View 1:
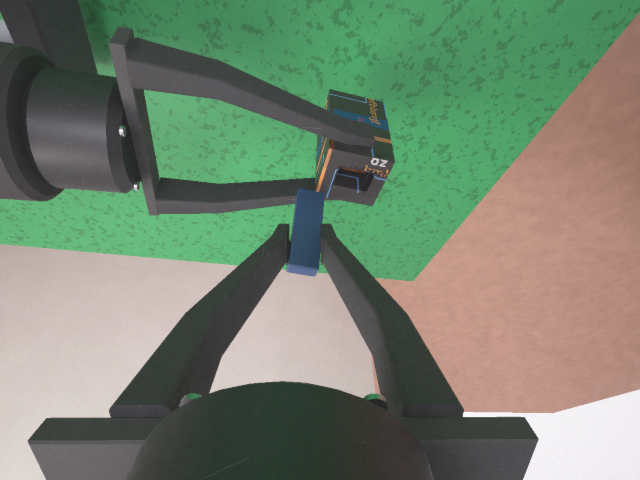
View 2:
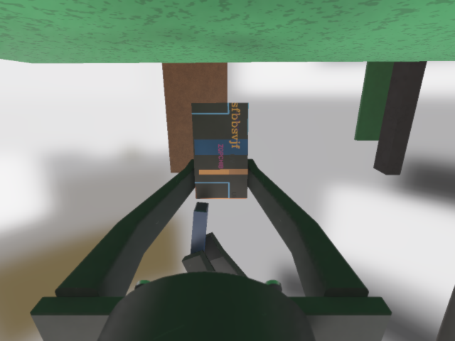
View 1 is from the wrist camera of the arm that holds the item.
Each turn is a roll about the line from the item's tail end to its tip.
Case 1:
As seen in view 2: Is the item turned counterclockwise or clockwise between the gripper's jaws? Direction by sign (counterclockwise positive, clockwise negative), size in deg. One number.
13

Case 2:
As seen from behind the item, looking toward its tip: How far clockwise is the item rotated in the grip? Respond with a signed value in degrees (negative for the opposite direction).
13

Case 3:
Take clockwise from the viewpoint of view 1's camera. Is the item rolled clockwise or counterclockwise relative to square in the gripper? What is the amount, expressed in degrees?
clockwise, 13°

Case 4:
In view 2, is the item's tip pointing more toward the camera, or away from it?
toward

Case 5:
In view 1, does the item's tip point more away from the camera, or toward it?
away
